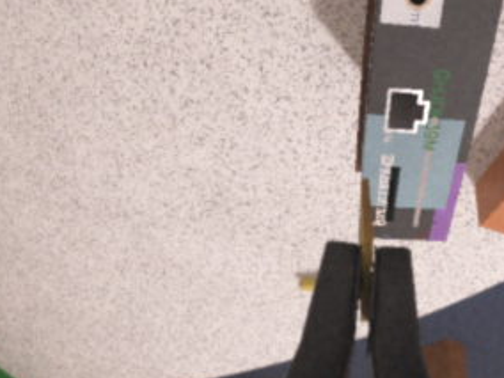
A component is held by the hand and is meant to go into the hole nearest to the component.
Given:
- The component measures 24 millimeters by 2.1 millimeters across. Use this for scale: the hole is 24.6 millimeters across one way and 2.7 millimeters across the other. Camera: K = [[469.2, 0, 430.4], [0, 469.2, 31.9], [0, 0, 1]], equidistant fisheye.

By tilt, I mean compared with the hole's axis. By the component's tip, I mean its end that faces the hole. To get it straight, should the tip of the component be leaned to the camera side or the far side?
Lean it 18° to the camera side.
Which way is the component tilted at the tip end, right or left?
Left
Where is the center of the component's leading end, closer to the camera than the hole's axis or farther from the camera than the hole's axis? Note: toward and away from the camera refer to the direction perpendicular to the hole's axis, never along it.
Closer
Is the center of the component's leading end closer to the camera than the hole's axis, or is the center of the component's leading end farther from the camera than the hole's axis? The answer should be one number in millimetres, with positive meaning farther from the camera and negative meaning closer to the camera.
-2
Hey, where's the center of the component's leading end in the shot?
(363, 215)
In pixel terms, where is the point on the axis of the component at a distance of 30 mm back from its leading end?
(366, 279)
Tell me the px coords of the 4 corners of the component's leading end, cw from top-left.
(361, 177), (368, 178), (364, 249), (357, 249)
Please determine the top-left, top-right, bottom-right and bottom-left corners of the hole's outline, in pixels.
(390, 166), (400, 167), (392, 222), (384, 222)
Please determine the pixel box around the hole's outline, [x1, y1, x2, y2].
[384, 166, 400, 222]
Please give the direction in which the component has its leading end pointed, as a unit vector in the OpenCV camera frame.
[-0.15, -0.14, 0.98]
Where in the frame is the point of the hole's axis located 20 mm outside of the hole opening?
(393, 247)
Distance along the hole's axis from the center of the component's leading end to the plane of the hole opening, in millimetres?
10 mm
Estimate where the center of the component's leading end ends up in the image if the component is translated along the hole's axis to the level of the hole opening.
(364, 190)
